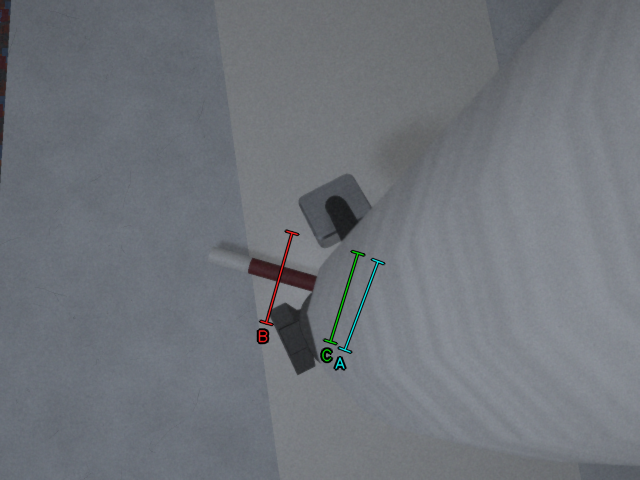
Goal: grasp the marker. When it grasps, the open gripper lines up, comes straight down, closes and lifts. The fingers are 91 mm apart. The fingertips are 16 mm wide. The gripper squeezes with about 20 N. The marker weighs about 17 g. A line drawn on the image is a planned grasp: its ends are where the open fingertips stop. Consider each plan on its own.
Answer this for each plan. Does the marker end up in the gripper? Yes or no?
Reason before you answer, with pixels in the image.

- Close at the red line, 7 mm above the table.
Open fingertips: (266, 322) and (292, 232)
Way in: clear.
The fingers overlap it by 9 mm from their tips.
Width at the pads: 15 mm
Once gripped, the pads press on it head-on.
Weight: about 17 g
Center of mass: (279, 273), 1 mm horizontally from the middle of where it's gripped
The pads can hold that.
Answer: Yes

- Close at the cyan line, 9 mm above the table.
Open fingertips: (344, 350) and (377, 261)
Way in: clear.
Between the pads: nothing. They close 7 mm to the side of it.
Answer: No
